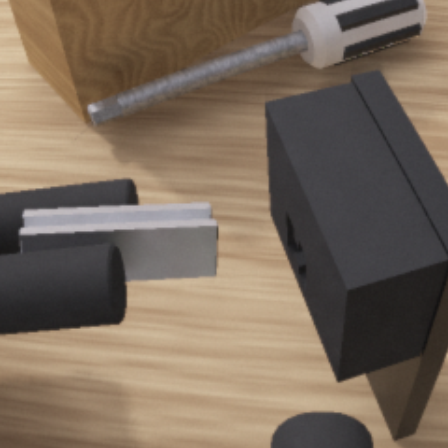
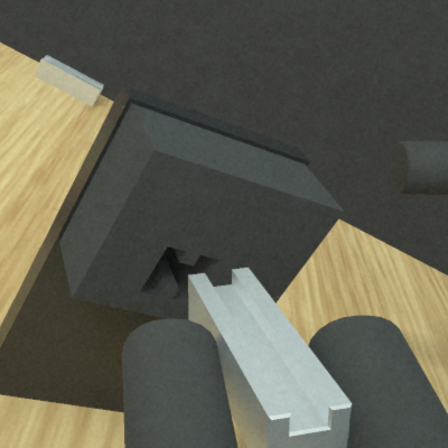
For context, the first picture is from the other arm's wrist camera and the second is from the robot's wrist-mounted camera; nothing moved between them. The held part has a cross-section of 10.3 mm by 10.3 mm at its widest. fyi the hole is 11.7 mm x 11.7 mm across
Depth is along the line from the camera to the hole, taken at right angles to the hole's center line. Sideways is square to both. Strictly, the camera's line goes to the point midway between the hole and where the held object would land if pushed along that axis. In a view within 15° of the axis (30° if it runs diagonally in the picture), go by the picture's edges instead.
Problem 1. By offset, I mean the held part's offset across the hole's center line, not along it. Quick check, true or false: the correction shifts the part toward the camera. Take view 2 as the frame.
False

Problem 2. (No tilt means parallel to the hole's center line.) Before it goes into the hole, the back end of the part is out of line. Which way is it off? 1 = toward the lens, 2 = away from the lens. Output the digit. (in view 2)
1

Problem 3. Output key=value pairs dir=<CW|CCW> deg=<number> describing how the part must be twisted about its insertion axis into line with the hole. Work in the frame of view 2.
dir=CW deg=27

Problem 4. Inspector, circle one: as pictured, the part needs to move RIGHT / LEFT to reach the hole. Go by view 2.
Left

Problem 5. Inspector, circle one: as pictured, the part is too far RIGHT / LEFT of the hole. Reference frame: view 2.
Right
